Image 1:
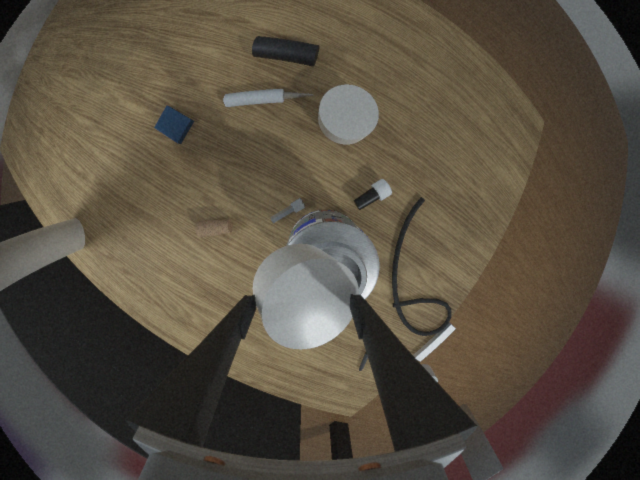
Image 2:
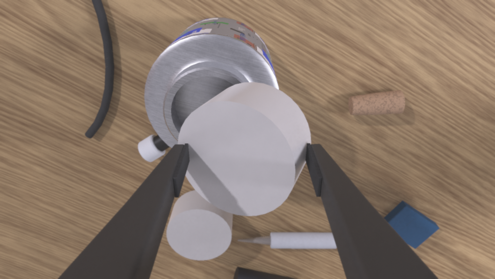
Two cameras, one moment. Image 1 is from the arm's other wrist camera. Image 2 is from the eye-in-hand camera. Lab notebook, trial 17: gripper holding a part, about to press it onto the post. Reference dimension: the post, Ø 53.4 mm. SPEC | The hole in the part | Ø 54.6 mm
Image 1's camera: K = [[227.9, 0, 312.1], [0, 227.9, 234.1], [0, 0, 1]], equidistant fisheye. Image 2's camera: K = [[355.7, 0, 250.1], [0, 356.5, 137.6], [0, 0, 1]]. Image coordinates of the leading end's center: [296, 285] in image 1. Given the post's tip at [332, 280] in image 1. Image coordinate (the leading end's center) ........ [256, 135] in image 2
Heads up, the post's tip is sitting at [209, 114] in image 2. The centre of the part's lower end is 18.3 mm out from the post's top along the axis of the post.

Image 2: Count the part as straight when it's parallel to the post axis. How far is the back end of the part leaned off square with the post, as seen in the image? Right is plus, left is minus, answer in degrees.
-22°

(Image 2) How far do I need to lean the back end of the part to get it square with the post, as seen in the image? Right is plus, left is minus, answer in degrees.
22°

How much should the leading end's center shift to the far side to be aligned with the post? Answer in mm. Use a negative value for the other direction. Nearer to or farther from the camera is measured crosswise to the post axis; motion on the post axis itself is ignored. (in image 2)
-2.3

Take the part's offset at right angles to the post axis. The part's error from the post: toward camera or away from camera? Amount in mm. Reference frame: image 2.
Away from camera, 2.3 mm.

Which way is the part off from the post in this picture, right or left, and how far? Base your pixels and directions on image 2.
Right, 26.5 mm

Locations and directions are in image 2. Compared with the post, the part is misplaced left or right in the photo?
Right
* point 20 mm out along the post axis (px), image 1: [335, 293]
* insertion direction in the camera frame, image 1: [-0.01, -0.24, 0.97]
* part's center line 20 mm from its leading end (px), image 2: [241, 152]
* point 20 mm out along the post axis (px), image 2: [206, 128]
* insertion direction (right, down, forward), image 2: [-0.01, -0.43, 0.90]
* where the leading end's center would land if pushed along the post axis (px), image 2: [255, 122]
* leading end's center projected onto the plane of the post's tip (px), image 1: [297, 274]

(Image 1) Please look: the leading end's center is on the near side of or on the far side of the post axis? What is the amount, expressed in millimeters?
6.4 mm to the near side

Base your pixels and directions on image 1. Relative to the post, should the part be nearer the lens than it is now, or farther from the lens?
Farther

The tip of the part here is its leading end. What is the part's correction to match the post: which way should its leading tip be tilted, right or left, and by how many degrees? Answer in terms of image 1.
Right, 22 degrees
